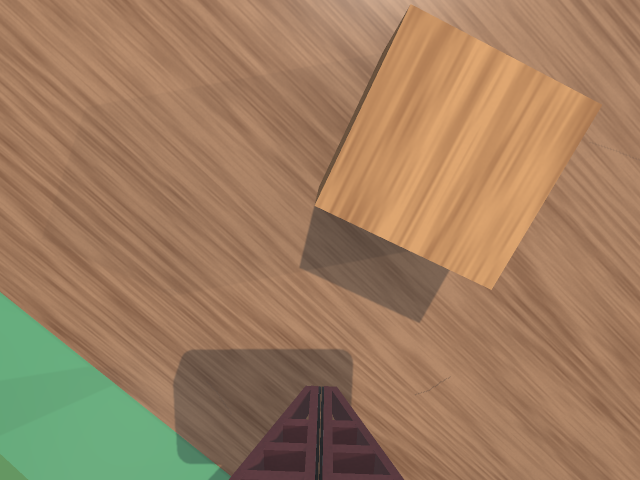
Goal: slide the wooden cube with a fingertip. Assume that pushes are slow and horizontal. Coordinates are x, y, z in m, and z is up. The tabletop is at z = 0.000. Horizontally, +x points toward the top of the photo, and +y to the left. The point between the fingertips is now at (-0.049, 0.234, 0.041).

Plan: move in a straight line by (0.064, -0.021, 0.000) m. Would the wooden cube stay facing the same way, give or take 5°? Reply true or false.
false
